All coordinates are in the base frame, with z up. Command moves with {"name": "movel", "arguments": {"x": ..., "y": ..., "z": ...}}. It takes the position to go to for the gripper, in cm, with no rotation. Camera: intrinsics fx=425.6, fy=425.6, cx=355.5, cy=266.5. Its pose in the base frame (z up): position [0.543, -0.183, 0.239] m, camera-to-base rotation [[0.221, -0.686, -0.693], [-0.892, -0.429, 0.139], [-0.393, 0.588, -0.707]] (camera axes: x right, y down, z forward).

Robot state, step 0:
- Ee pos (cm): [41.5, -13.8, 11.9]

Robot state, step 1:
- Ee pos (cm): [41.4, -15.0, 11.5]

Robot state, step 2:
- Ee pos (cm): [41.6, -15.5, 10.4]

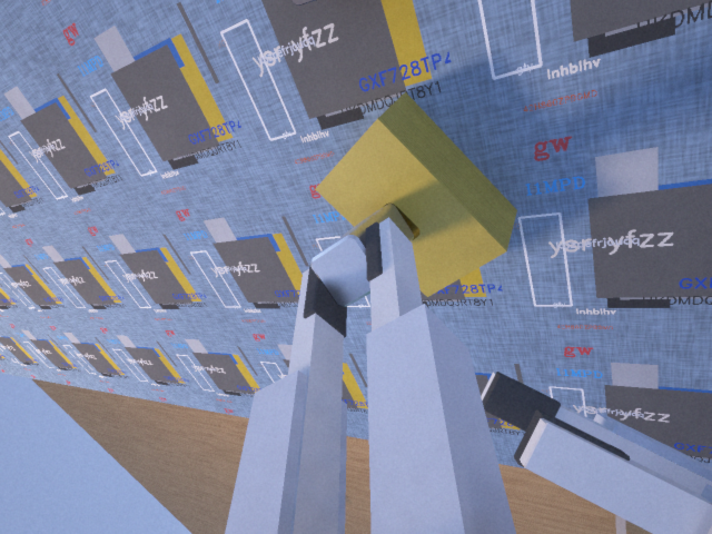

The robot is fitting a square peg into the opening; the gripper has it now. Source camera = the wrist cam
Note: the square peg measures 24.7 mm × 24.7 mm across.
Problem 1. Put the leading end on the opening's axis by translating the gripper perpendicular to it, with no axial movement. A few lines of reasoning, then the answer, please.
Now at [41.6, -15.5, 10.4]
Move by [-0.1, -0.2, 0.0]
x: 41.6 - 0.1 = 41.5
y: -15.5 - 0.2 = -15.7
z: 10.4 + 0.0 = 10.4
Answer: {"name": "movel", "arguments": {"x": 41.5, "y": -15.7, "z": 10.4}}
